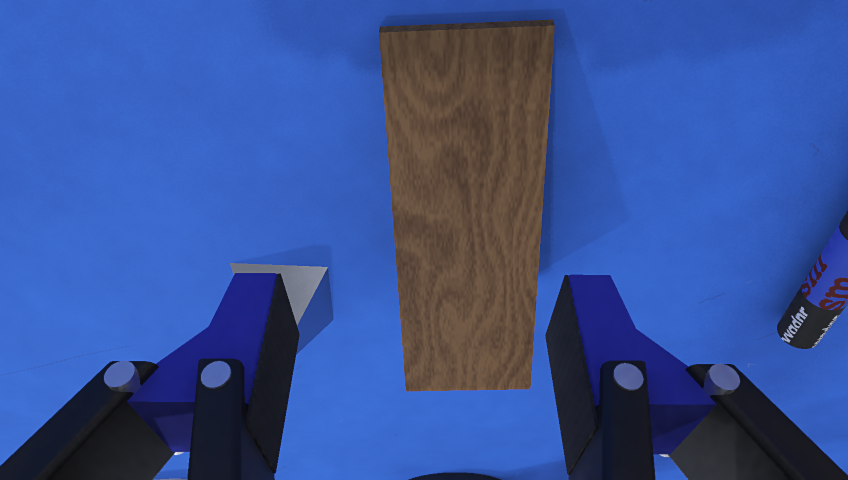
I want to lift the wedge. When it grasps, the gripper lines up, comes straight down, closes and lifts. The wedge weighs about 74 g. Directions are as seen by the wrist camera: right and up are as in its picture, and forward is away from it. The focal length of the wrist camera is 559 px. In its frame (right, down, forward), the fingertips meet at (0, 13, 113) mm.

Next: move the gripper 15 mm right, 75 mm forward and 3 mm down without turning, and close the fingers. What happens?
It's held firmly, and lifts cleanly.

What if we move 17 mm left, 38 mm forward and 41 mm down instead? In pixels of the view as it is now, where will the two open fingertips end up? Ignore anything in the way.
(260, 440) and (457, 441)

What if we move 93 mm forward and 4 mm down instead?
(351, 286) and (495, 287)

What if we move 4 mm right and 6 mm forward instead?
(318, 302) and (567, 303)
